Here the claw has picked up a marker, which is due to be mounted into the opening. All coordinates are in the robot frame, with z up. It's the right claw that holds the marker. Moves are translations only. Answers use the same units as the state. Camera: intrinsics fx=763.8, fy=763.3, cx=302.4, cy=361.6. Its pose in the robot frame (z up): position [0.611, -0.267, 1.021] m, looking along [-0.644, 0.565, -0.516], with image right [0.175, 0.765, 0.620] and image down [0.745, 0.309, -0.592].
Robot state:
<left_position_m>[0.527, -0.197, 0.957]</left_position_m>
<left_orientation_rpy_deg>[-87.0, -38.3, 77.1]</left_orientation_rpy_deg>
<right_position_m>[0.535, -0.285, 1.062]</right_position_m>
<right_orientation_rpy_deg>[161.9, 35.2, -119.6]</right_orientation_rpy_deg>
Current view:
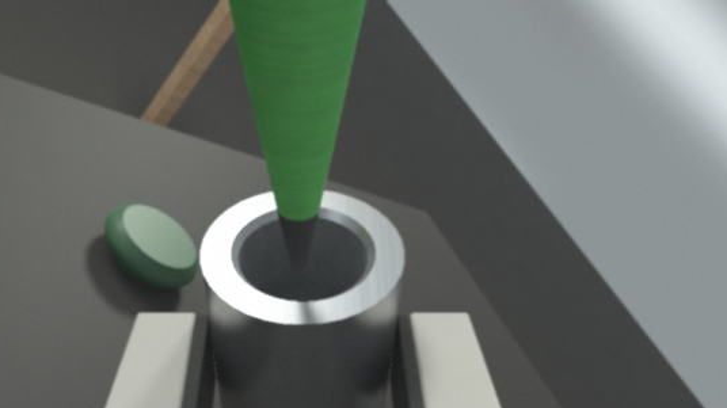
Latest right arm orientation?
[161.9, 35.2, -119.6]
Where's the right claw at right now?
[0.535, -0.285, 1.062]
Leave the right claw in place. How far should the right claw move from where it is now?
[0.000, 0.000, 0.000]
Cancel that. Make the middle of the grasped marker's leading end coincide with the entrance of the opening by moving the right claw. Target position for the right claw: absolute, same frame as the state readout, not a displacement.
[0.528, -0.282, 1.061]
